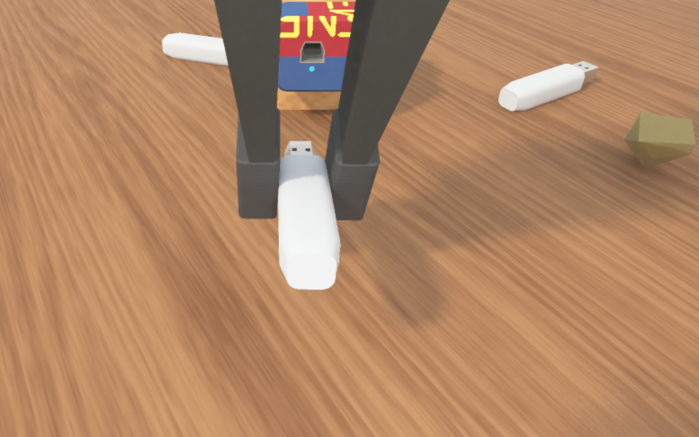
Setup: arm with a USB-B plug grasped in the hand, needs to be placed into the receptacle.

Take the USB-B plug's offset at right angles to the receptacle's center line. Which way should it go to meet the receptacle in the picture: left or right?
Right

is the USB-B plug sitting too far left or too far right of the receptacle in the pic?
too far left

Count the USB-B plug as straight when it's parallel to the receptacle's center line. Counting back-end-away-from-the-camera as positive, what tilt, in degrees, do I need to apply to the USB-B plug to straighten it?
8 degrees

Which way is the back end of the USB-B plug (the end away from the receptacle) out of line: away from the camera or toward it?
Toward it

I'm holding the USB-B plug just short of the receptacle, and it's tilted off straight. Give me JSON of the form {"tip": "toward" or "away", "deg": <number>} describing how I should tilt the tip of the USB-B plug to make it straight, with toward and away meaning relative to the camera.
{"tip": "toward", "deg": 8}

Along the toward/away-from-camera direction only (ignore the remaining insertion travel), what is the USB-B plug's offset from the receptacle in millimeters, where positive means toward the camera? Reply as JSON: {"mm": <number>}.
{"mm": 3}

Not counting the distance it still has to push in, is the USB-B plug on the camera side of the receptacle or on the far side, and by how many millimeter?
On the camera side, 3 mm.
